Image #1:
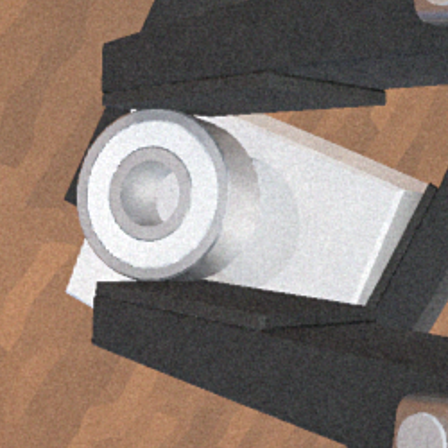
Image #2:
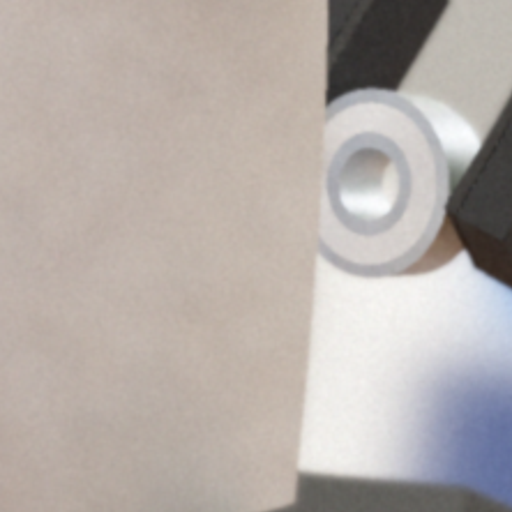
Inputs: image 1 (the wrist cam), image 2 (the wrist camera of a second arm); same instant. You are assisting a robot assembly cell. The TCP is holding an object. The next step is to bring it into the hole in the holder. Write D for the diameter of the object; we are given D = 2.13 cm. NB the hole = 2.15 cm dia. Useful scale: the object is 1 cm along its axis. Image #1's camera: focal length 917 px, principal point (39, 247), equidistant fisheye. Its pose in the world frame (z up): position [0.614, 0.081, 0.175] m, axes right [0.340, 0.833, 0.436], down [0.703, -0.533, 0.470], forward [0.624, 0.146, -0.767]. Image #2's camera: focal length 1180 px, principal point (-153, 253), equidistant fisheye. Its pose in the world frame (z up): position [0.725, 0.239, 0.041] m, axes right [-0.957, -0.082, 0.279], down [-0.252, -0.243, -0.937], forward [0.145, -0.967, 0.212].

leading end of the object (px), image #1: (183, 199)
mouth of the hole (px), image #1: (236, 223)
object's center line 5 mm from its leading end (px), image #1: (166, 196)
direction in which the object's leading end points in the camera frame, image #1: [0.57, 0.04, 0.82]
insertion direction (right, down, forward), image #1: [0.60, -0.01, 0.80]
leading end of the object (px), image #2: (368, 183)
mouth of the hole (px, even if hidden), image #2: (190, 205)
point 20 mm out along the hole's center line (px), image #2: (300, 209)
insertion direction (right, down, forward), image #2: [-0.82, 0.01, -0.58]
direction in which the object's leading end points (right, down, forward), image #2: [-0.85, 0.01, -0.53]
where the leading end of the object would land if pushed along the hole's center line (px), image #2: (229, 173)
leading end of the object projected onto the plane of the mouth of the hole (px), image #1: (264, 205)

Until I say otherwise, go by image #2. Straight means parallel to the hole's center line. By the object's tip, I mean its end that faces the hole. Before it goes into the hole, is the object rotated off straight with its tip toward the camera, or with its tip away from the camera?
It's rotated with its tip away from the camera.

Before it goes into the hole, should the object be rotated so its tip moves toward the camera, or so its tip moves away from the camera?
It should be rotated so its tip moves toward the camera.

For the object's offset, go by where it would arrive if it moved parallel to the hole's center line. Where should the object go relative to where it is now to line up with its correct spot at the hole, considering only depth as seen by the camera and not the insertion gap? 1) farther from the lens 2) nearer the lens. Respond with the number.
1

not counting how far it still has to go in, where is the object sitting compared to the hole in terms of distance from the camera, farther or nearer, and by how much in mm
nearer, 4.6 mm

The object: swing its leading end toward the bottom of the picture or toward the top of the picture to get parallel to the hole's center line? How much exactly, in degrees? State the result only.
up, 1°

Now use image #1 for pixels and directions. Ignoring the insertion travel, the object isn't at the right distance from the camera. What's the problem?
It's too close to the camera.

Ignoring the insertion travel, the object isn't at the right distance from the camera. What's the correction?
Move it farther from the camera.
